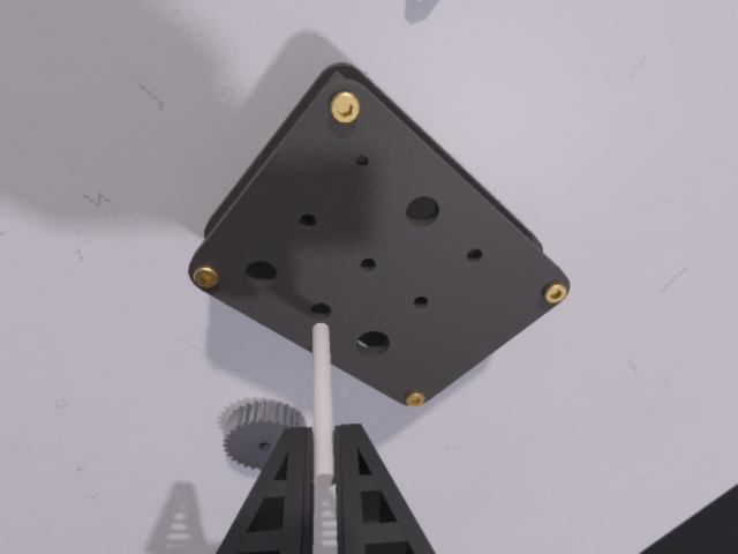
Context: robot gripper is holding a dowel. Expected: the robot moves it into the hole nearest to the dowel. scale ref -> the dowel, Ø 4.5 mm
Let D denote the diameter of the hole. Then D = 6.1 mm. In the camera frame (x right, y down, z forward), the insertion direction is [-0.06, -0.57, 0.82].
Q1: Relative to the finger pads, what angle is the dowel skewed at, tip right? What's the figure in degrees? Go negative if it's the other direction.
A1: -1
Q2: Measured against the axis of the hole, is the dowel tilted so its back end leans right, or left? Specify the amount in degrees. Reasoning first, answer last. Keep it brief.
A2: Tip at [320, 329]
30 mm back along its center line: [323, 413]
If it were straight, that would be at [320, 416]
The difference has a component of 2.7 px right
At about 4.45 px/mm, that's 2.7 / 4.45 = 0.6 mm
Its back end leans asin(0.6 / 30) = 1° that way, so its tip points left
So: Right, 1°
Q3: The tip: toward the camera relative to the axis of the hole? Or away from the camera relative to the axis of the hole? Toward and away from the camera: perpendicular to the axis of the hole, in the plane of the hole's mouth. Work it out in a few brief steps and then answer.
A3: Tip at [320, 329], hole at [320, 311]
Gap along the axis ≈ 6.1 mm
Pushed straight in, it lands at [320, 315]
Its miss has a component of 4.1 px away from the camera
Scale that way ≈ 2.7 px/mm
Offset = 4.1 / 2.7 = 1.5 mm
So: Away
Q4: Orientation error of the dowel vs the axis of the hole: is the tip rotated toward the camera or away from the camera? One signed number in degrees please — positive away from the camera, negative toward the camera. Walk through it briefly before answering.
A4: If it were straight, the dowel would be seen about 41° from end-on
It's seen about 39° from end-on
Its back end leans 41 - 39 = 2° toward the camera, so its tip points away from the camera
So: 2
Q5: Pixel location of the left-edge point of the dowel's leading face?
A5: [312, 329]
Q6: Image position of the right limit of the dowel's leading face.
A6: [328, 329]
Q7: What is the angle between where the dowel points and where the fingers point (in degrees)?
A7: 1°
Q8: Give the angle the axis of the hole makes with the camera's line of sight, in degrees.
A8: 39°
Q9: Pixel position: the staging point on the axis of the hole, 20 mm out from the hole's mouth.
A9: [320, 361]
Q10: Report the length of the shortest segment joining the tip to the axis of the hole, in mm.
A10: 1.5 mm
